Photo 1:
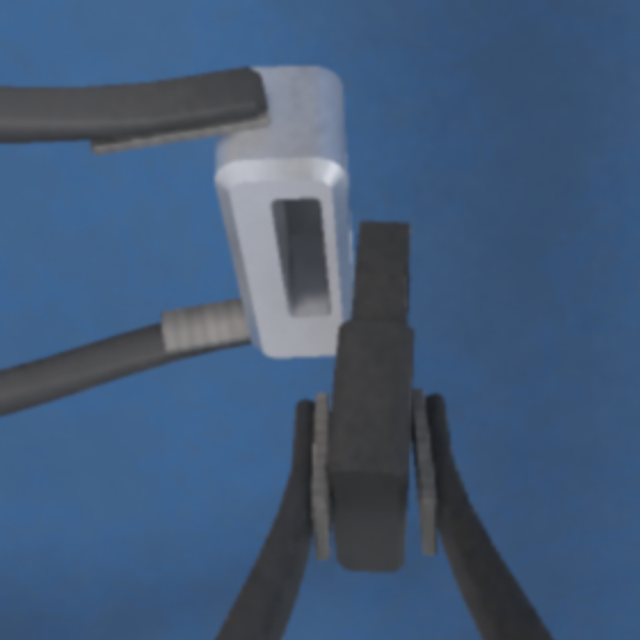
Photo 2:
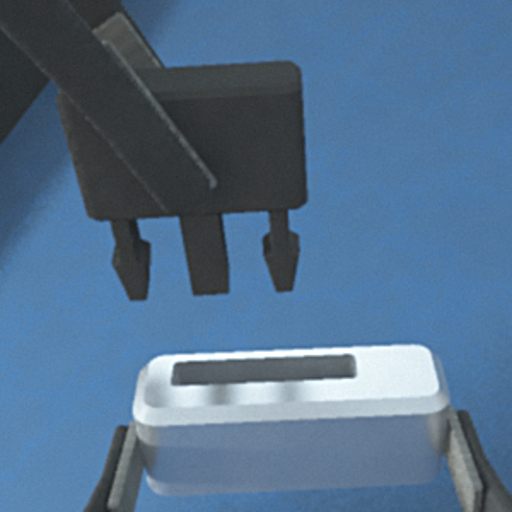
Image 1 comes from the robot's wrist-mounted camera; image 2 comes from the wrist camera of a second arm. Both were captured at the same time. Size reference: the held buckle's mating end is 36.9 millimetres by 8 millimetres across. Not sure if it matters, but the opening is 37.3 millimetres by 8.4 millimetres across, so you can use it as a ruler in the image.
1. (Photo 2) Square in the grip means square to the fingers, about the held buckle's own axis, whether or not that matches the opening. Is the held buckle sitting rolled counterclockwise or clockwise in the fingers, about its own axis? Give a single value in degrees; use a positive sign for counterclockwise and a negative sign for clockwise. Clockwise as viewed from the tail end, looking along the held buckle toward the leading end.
0
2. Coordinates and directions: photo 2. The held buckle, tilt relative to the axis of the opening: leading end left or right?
right
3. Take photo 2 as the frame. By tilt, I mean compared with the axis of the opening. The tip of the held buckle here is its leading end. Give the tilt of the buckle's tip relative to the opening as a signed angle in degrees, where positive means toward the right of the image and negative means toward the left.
+2°
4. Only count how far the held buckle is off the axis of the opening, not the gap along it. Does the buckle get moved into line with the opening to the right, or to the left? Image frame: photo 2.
right
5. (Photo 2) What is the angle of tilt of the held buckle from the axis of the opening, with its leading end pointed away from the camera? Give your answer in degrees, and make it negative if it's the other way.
6
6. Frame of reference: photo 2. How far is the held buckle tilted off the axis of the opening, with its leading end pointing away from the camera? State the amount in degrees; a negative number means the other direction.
6
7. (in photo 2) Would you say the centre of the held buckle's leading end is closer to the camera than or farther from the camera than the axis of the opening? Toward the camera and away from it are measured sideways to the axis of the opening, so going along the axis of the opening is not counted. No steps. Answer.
farther
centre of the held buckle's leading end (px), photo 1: [385, 283]
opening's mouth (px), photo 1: [303, 262]
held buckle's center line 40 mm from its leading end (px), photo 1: [369, 505]
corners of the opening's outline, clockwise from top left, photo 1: [269, 199], [320, 197], [332, 316], [288, 318]
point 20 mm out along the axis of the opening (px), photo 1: [304, 360]
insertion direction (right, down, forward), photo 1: [-0.05, -0.88, 0.46]
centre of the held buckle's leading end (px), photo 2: [211, 284]
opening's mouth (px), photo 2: [264, 369]
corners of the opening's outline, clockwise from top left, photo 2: [173, 361], [355, 353], [358, 378], [169, 386]
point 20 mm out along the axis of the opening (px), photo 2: [258, 284]
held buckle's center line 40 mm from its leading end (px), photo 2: [182, 97]
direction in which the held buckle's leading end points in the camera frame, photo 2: [0.04, 0.68, 0.73]
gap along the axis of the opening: 12 mm
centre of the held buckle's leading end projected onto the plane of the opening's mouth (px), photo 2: [217, 330]
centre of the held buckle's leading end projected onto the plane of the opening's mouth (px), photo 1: [382, 226]
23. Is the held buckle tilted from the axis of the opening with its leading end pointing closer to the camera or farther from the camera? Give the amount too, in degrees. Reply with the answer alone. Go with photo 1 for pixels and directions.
farther, 1°
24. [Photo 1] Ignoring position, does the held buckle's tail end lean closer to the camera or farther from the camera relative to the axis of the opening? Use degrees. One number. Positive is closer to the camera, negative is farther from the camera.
1
